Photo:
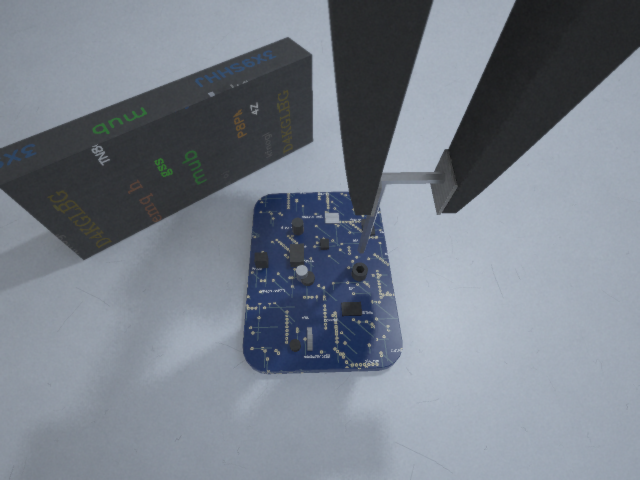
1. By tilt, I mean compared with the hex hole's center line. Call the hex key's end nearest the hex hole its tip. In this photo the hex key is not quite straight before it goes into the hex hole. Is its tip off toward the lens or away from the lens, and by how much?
Away from the lens, 6°
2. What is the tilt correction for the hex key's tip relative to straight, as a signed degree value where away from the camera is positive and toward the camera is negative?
-6°
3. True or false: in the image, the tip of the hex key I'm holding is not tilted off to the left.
False
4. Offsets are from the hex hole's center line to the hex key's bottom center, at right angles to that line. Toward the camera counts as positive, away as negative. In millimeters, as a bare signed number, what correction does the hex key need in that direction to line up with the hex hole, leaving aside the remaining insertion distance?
6.6
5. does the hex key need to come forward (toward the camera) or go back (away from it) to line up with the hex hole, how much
forward, 6.6 mm
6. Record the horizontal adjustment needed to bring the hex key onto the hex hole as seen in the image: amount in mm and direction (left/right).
1.5 mm right
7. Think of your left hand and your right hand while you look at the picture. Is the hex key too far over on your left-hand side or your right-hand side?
It's too far over on the left-hand side.
